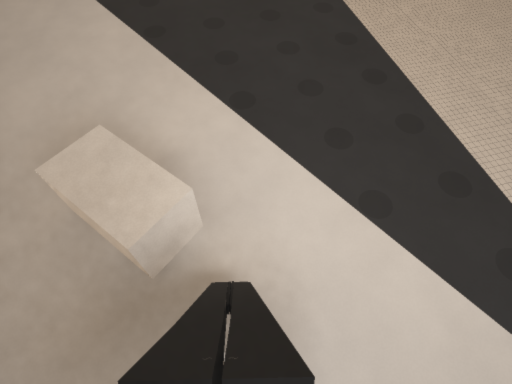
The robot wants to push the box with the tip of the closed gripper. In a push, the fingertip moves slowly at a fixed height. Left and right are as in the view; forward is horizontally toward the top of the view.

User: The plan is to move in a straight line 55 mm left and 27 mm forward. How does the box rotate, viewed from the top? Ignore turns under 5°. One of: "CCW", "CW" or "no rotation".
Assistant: CW
